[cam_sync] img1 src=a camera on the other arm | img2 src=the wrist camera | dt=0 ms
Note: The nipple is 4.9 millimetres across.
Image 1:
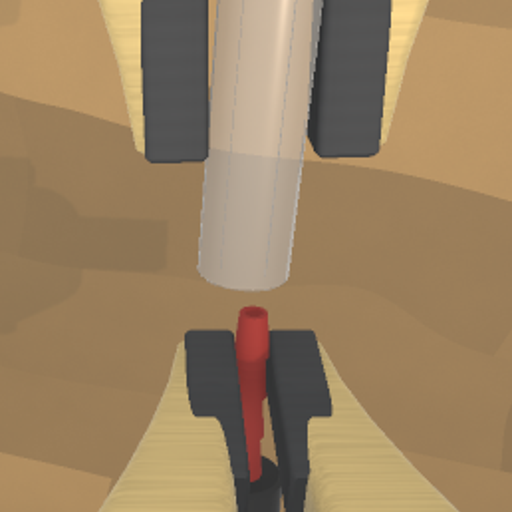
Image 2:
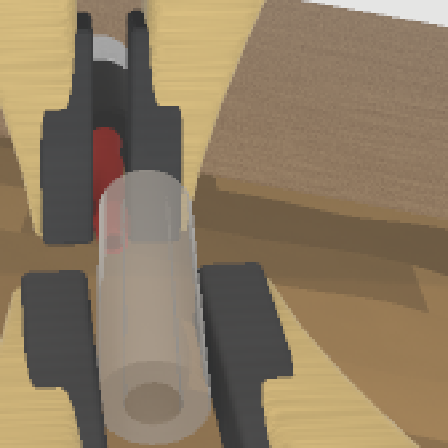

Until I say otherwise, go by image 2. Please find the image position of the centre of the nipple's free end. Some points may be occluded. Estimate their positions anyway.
(113, 242)

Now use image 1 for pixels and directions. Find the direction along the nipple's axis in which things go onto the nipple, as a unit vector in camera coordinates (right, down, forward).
[0.00, 0.88, 0.48]

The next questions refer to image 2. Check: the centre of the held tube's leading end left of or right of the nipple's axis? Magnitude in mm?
right, 4.2 mm

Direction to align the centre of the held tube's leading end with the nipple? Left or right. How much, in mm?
left, 4.2 mm

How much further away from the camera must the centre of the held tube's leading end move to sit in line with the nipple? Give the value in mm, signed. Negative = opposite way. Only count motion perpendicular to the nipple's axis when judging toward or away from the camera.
11.7

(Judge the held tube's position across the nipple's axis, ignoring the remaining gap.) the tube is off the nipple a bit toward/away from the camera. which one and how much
toward, 11.7 mm

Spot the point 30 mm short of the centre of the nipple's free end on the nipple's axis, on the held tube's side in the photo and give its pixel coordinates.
(127, 396)

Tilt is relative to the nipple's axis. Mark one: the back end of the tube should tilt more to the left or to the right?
right

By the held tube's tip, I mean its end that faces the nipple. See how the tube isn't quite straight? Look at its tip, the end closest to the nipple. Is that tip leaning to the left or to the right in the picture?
Right

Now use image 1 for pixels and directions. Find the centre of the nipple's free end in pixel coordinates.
(253, 312)

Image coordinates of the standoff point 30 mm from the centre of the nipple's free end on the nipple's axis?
(266, 83)

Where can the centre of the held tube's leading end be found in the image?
(242, 273)

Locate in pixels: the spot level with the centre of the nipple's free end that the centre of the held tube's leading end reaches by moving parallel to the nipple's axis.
(238, 358)

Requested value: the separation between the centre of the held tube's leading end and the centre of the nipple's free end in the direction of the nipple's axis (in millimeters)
11.2 mm

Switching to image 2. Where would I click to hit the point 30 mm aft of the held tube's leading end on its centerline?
(152, 382)

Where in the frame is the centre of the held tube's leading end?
(145, 207)

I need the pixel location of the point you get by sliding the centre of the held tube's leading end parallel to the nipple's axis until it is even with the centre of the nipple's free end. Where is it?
(138, 158)
